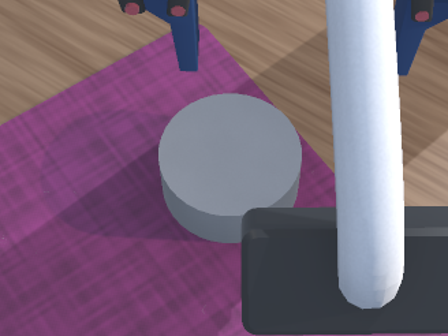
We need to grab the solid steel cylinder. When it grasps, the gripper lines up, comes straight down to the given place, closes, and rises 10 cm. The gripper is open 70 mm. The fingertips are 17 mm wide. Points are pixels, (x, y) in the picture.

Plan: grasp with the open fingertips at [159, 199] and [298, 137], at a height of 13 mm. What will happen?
It's held firmly, and lifts cleanly.
